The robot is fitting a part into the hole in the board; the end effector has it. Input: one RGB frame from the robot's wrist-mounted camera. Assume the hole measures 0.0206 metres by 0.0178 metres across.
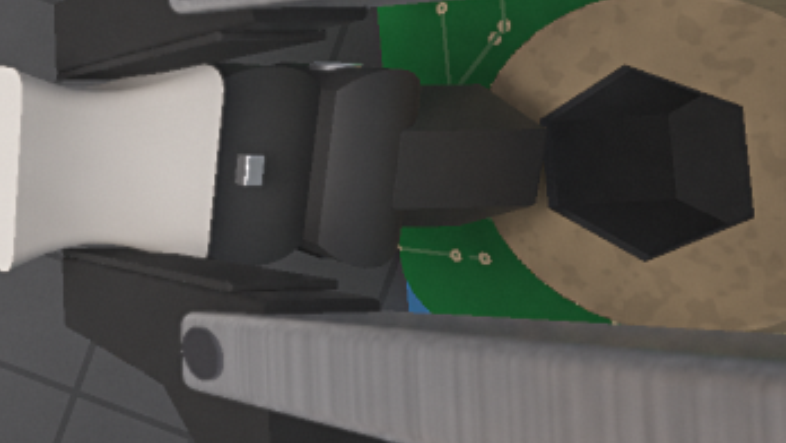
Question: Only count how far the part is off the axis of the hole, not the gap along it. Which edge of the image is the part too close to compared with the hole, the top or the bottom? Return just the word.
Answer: top

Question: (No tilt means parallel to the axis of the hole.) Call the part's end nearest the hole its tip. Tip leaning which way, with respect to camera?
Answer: Away from the camera.

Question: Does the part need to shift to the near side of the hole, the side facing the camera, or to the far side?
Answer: near

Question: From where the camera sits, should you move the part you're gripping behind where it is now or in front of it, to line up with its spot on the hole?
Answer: In front

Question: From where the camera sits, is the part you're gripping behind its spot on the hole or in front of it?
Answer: Behind

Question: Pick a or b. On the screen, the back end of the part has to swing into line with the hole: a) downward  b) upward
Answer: a

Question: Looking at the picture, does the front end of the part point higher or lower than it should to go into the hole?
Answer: lower

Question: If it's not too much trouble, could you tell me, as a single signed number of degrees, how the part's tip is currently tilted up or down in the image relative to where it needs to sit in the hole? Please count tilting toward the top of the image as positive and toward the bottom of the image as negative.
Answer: -2°

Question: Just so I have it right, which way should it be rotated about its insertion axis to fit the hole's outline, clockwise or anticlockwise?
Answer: Anticlockwise

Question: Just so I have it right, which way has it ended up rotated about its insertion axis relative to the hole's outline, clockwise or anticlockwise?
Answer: Clockwise
